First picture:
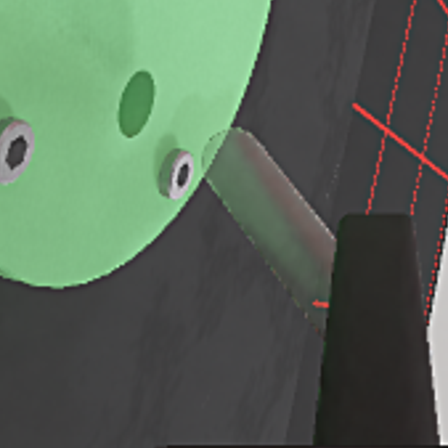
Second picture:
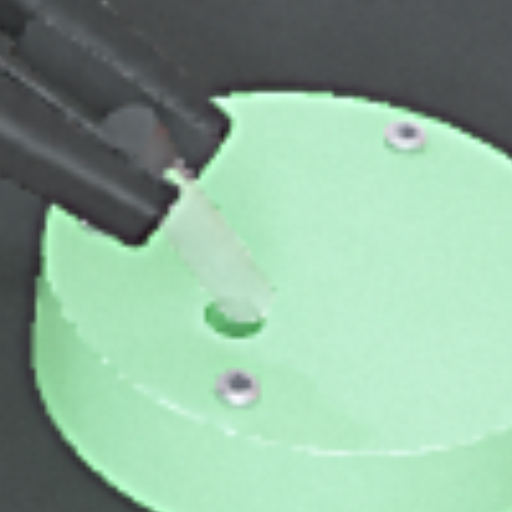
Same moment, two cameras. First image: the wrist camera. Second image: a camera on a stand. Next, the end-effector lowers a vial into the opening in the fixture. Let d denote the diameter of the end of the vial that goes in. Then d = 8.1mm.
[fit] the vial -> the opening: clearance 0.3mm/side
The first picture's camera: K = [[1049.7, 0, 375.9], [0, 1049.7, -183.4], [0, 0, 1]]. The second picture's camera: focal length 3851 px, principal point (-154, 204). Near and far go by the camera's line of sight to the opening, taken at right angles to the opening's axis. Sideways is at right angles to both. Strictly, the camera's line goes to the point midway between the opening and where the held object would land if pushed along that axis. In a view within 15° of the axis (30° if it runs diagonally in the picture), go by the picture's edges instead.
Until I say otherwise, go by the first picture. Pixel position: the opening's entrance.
(136, 103)
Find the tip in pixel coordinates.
(216, 139)
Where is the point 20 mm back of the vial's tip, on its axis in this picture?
(302, 252)
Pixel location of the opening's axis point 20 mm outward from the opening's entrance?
(276, 132)
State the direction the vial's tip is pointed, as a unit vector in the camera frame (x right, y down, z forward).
[-0.62, -0.50, 0.61]
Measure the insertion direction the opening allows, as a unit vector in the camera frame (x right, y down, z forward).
[-0.94, -0.09, 0.33]
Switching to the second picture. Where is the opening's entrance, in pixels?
(234, 317)
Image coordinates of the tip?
(257, 311)
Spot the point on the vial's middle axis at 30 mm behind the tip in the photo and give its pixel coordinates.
(154, 175)
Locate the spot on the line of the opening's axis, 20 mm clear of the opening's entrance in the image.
(251, 208)
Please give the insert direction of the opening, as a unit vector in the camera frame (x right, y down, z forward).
[-0.05, 0.77, 0.63]
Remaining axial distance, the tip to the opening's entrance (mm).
8.5 mm
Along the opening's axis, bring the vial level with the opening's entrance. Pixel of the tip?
(249, 357)
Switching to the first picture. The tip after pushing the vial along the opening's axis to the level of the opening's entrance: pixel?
(161, 127)
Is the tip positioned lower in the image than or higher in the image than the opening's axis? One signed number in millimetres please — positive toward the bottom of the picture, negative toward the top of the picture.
2.4
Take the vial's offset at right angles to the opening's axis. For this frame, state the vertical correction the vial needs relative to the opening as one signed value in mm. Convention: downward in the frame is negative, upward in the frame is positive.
+2.4 mm
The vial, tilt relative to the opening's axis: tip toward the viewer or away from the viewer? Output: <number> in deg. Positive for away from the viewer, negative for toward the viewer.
13
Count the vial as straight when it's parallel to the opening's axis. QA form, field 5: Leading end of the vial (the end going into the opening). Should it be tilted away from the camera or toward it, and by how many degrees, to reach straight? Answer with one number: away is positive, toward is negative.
-13°
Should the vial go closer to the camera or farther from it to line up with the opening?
Closer
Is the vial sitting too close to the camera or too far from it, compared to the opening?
Too far
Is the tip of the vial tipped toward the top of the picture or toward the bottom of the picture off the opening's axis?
Up
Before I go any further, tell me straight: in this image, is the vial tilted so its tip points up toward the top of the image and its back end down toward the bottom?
Yes
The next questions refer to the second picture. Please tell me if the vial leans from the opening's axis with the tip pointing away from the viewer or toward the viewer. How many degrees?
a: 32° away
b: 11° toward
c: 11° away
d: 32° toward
c
